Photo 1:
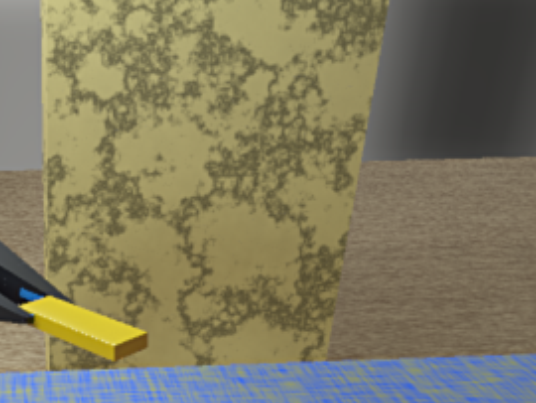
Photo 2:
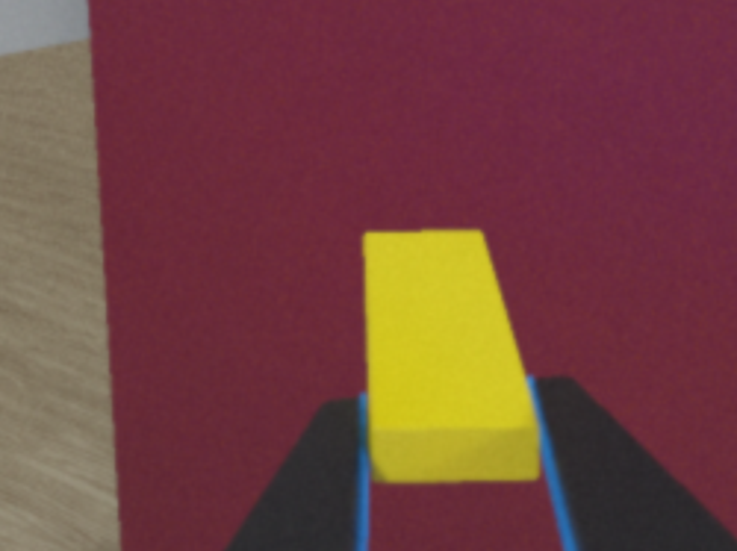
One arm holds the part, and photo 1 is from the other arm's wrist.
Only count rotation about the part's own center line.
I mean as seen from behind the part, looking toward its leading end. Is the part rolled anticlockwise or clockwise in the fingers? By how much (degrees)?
Clockwise, 6°
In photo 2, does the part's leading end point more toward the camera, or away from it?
Away
